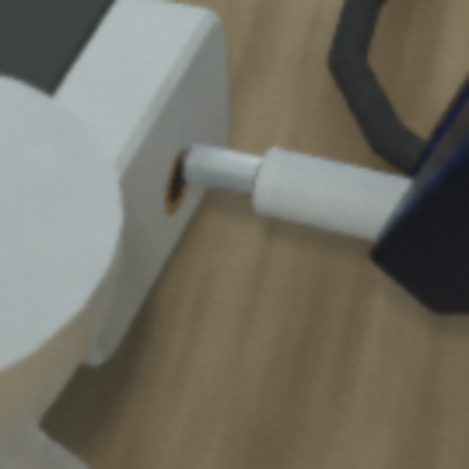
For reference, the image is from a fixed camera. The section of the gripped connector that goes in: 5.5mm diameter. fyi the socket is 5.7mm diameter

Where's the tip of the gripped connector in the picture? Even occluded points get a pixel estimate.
[186, 161]
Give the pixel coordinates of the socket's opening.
[177, 182]
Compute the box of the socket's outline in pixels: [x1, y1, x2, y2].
[169, 160, 186, 203]
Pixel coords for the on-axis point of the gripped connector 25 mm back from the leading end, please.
[368, 204]
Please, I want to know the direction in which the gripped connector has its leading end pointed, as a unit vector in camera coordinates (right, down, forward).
[-0.96, -0.20, 0.19]
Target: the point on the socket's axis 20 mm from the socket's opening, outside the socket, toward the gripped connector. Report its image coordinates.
[322, 214]
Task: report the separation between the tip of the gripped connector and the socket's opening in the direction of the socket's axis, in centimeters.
0.1 cm
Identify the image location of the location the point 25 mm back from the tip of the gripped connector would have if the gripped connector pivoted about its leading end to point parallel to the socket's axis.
[369, 202]
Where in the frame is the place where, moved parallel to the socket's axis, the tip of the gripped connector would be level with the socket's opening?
[179, 160]
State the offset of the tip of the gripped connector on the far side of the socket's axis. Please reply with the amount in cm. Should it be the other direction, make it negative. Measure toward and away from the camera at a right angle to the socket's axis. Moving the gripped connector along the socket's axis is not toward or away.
-0.2
